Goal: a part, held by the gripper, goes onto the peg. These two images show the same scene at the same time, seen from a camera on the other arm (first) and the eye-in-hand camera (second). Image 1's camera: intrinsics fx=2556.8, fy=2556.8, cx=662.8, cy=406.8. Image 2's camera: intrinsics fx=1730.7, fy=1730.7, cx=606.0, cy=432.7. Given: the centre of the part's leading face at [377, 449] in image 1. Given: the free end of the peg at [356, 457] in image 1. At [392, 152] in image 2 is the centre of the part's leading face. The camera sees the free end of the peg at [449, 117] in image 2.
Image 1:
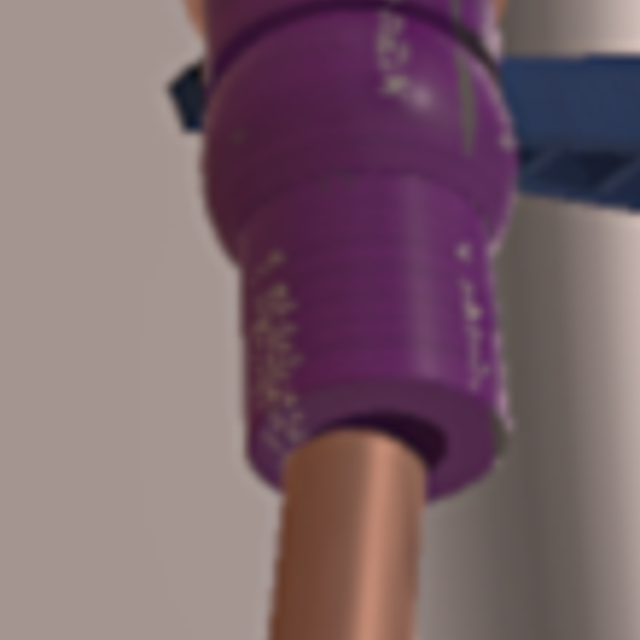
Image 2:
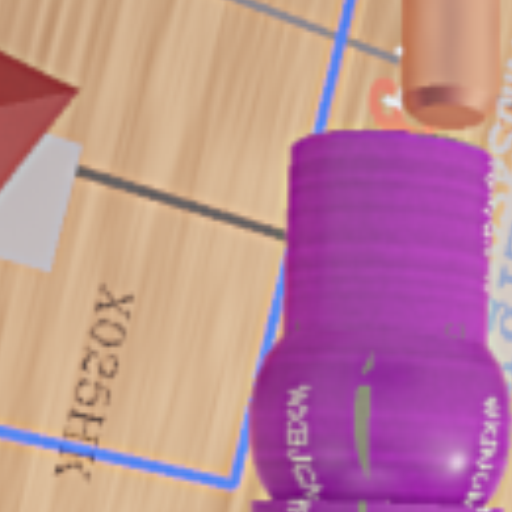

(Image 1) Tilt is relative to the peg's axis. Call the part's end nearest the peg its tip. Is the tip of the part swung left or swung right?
It's swung right.
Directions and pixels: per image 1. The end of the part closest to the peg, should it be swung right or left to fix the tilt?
It should be swung left.
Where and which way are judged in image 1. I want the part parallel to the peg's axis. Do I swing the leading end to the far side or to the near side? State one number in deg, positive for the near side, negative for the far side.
2.6
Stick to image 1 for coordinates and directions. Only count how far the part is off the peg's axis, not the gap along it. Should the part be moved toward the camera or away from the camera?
toward the camera
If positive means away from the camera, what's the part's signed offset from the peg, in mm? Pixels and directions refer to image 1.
+6.1 mm
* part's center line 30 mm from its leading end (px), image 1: [353, 88]
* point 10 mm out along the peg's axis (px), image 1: [367, 328]
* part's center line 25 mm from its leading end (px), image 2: [380, 449]
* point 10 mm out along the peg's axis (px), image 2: [447, 227]
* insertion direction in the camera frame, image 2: [0.00, -0.98, 0.19]
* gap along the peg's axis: 4.9 mm
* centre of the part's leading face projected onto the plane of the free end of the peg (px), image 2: [394, 97]
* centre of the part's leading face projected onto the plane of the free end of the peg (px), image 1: [372, 512]
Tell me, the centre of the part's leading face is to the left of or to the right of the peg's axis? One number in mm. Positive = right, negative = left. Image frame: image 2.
-4.7
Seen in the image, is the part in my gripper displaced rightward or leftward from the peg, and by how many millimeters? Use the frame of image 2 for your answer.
Leftward, 4.7 mm
